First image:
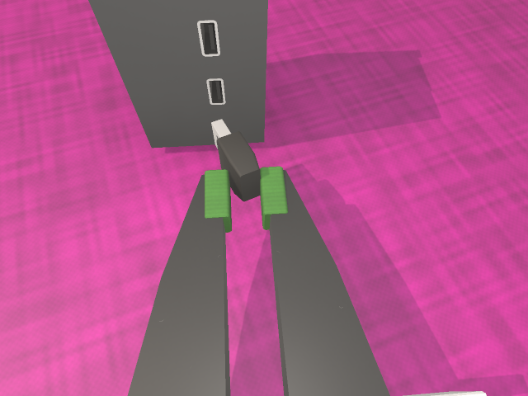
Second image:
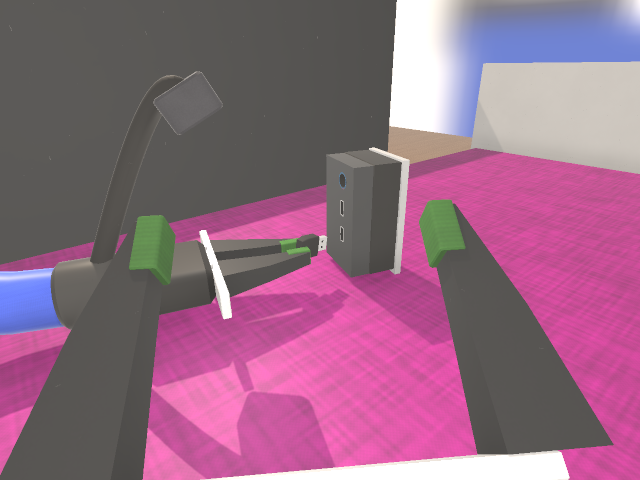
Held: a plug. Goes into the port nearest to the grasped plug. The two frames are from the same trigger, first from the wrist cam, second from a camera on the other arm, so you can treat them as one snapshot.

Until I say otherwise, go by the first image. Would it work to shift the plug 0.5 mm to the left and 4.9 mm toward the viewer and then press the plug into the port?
Not yet. Swing the plug's tail end 21° to the left and 11° away from the viewer, pivoting on its tip. Then make that move, and slide it straight in.
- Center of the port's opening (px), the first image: [216, 92]
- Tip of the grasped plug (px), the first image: [218, 132]
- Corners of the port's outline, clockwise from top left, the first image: [208, 80], [220, 80], [223, 102], [212, 103]
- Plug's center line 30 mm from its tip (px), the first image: [250, 185]
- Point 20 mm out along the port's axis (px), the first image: [217, 131]
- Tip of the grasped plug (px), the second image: [324, 242]
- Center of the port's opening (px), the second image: [341, 234]
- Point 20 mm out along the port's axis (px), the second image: [321, 237]
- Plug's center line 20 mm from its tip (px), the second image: [308, 246]
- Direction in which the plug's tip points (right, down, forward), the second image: [0.71, -0.16, 0.68]
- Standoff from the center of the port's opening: 16.5 mm
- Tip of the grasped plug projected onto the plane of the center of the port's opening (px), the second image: [341, 239]
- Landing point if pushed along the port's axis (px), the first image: [217, 101]
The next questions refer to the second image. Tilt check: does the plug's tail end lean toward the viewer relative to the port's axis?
Yes
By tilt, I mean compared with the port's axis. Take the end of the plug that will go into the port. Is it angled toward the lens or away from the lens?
Away from the lens
